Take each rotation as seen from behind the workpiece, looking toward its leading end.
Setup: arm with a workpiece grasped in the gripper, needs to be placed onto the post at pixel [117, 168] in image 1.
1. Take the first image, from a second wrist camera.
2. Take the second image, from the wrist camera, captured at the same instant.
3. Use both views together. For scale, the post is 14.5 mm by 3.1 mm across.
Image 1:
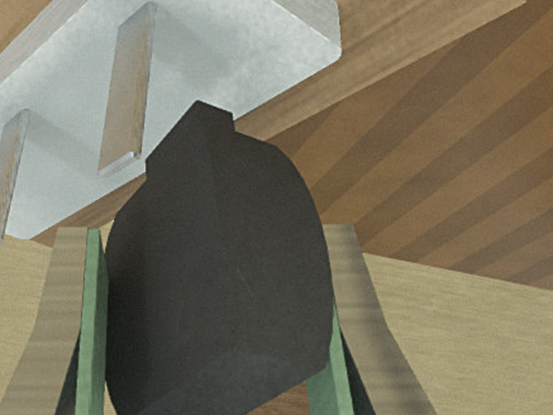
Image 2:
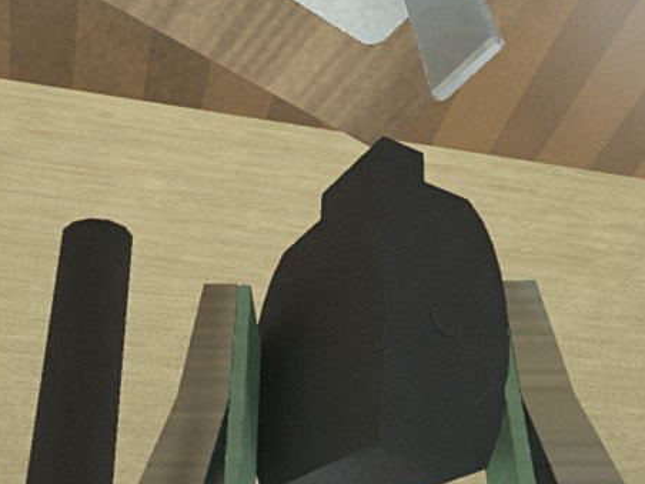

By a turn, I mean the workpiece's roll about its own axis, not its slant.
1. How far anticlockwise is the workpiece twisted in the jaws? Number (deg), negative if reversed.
-31

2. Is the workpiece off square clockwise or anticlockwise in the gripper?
clockwise
